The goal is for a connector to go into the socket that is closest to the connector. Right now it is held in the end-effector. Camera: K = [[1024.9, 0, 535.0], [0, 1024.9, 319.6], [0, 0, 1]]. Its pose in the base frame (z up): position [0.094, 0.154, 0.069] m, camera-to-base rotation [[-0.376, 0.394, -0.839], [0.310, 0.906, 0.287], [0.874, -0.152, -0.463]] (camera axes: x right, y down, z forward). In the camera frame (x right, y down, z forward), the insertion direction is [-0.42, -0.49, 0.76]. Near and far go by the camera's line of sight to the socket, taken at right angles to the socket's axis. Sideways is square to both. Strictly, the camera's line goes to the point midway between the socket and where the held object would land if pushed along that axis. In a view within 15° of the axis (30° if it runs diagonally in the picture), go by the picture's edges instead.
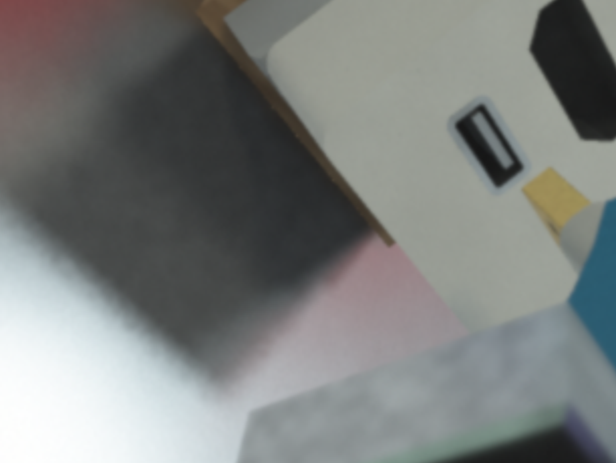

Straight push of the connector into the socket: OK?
Yes. It's lined up and straight, so guide it straight in.
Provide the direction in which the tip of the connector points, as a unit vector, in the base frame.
[-0.68, -0.36, -0.64]
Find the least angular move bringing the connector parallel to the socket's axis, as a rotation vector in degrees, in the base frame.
[0, 0, 0]
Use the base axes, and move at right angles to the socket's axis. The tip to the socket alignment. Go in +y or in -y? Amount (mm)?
0.0 mm
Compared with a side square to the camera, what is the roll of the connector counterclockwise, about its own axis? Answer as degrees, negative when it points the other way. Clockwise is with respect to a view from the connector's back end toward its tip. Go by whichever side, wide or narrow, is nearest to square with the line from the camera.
-11
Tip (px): (556, 211)
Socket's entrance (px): (490, 147)
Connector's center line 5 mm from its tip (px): (575, 228)
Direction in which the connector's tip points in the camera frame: [-0.42, -0.49, 0.76]
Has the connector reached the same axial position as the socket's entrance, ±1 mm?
No
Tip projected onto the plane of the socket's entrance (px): (489, 147)
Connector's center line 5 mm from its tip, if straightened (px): (575, 228)
